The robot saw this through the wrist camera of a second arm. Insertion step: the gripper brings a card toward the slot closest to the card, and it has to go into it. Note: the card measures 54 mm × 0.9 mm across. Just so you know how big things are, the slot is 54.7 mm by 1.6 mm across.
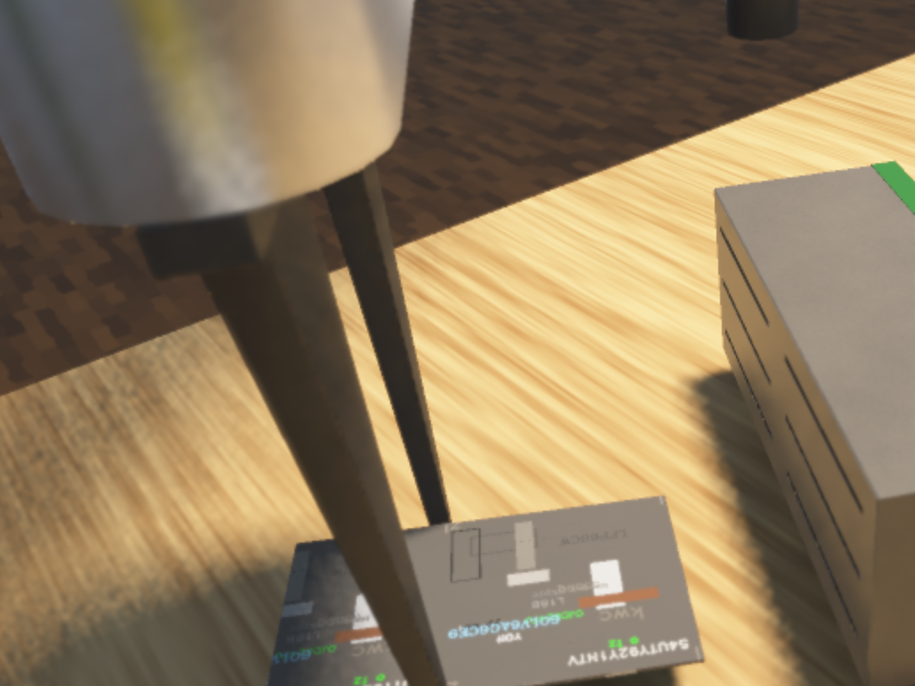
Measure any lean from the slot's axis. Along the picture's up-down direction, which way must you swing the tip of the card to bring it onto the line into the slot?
Upward
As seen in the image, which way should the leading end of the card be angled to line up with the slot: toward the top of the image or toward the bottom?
top
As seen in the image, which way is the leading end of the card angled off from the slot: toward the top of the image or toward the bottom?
bottom
